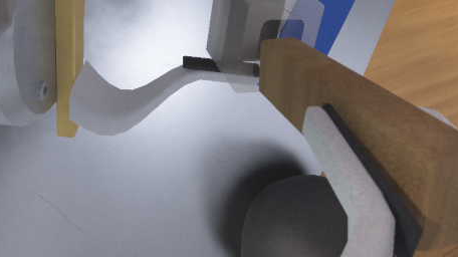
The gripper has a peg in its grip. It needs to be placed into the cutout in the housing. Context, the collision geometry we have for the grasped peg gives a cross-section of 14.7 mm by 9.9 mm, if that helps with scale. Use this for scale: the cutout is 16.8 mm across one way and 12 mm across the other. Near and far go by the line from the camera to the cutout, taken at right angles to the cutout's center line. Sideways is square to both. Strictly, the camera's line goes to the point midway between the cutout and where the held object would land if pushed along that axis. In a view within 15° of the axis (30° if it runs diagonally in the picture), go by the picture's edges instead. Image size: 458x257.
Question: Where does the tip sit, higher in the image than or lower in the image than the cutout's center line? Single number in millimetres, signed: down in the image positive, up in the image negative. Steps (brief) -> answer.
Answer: Tip at (277, 64), cutout at (278, 49)
Gap along the axis ≈ 1.2 mm
Pushed straight in, it lands at (274, 62)
Its miss has a component of 11.9 px down in the image
Scale that way ≈ 3.9 px/mm
Offset = 11.9 / 3.9 = 3.1 mm
Answer: 3.1

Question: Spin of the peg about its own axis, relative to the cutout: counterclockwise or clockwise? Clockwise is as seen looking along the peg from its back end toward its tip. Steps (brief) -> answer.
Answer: Across its tip, its midline runs from (275, 90) to (278, 37)
Matched to the cutout, that would run from (273, 91) to (280, 37)
So it's rolled about 5° counterclockwise
Answer: Counterclockwise

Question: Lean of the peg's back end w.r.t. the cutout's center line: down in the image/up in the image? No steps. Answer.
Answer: Up

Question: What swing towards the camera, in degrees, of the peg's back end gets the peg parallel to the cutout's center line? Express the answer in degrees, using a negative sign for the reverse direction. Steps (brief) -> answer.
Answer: If it were straight, the peg would be seen about 44° from end-on
It's seen about 38° from end-on
Its back end leans 44 - 38 = 6° closer to the camera, so its tip points farther from the camera
Answer: -6

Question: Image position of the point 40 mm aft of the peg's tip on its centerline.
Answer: (418, 173)

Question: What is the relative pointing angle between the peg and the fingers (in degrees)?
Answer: 13°

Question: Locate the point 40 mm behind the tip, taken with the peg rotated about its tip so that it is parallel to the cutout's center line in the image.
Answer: (413, 202)

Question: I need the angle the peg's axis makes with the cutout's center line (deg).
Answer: 8°
